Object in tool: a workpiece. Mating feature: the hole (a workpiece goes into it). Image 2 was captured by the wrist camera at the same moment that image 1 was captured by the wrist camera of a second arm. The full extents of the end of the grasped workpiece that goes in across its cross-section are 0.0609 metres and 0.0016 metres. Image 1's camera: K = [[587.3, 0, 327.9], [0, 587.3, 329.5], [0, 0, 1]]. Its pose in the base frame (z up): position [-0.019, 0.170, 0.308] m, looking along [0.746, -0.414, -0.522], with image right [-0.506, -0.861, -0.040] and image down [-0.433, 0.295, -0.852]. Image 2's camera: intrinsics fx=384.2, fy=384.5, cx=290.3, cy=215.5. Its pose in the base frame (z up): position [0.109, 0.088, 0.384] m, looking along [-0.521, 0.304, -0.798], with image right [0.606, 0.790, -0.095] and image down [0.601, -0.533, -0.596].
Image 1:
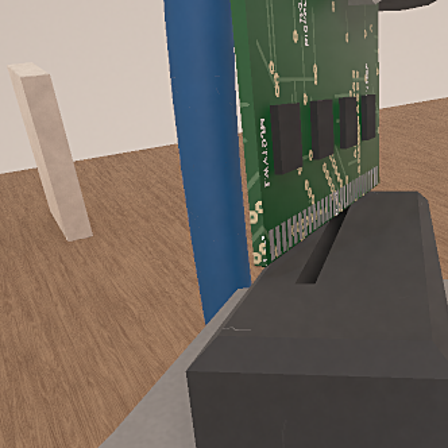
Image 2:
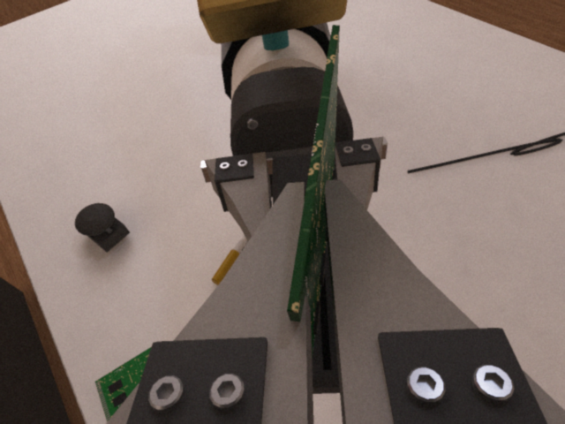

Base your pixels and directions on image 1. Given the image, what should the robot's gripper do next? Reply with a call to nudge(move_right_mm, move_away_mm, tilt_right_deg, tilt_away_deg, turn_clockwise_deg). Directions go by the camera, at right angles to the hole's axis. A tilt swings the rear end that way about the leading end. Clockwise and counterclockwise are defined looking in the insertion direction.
nudge(0.0, 0.0, 1, 0, -10)
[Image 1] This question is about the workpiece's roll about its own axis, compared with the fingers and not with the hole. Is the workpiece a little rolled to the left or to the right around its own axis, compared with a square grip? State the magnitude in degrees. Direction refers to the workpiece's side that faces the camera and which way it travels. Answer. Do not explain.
Left, 10°
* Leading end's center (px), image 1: (334, 214)
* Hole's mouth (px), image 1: (334, 225)
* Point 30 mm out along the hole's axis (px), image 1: (329, 19)
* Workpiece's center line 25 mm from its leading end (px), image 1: (328, 43)
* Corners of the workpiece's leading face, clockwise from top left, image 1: (257, 264), (370, 185), (378, 185), (270, 265)
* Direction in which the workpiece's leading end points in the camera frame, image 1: [0.04, 0.92, 0.38]
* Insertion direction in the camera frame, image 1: [0.03, 0.92, 0.39]
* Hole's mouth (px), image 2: (321, 269)
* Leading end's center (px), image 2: (320, 267)
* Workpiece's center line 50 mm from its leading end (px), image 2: (319, 183)
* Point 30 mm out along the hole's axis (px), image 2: (319, 229)
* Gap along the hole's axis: 1.8 mm
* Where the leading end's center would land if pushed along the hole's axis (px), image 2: (321, 269)
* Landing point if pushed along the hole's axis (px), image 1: (334, 224)
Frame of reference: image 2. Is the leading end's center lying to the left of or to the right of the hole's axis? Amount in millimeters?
0.0 mm
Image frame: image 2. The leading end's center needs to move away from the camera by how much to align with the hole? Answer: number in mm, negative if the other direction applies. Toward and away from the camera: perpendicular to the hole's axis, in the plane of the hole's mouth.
0.0
